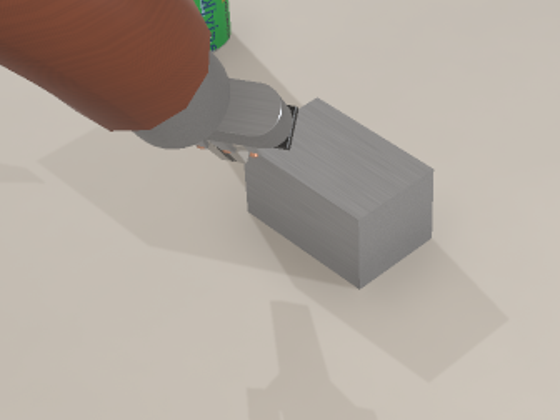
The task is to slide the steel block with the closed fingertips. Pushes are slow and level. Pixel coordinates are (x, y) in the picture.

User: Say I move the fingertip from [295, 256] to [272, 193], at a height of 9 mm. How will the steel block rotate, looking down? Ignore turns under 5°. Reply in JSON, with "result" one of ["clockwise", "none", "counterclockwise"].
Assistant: {"result": "clockwise"}

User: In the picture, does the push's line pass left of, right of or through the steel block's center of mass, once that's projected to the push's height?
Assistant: Left of it

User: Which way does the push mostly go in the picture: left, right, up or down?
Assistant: up
